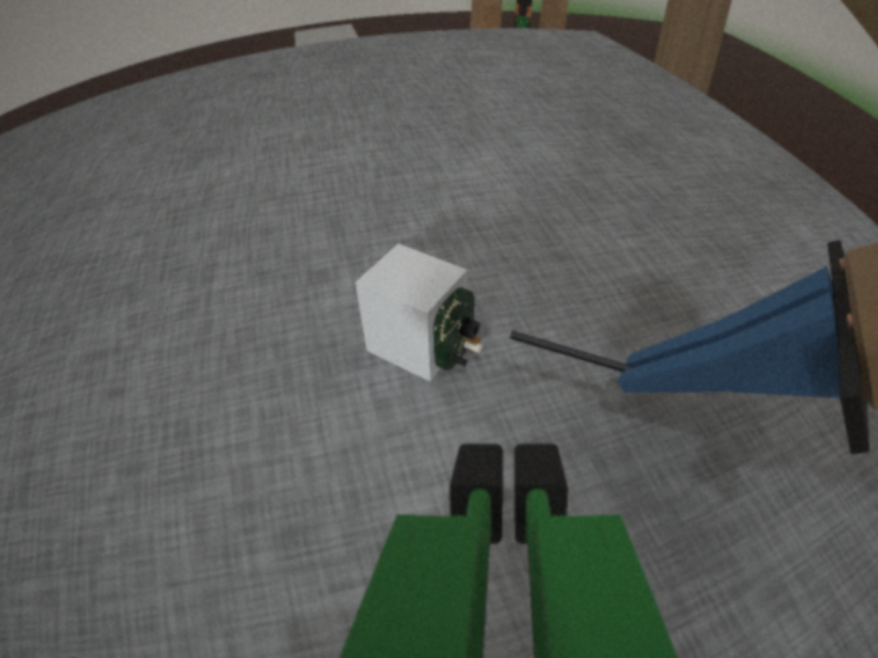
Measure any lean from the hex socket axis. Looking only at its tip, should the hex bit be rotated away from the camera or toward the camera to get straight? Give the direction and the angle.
Away from the camera, 9°
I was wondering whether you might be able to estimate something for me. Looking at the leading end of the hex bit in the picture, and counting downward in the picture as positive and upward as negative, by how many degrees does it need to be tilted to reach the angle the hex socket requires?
-7°
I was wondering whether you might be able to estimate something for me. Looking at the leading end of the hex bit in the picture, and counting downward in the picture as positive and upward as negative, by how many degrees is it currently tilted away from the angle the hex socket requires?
+7°
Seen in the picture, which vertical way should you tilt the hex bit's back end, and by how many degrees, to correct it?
Down, 7°
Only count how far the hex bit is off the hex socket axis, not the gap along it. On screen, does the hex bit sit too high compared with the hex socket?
Yes
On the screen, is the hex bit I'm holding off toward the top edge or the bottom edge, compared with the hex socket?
top
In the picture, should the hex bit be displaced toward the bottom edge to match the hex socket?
Yes
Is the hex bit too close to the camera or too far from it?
Too close
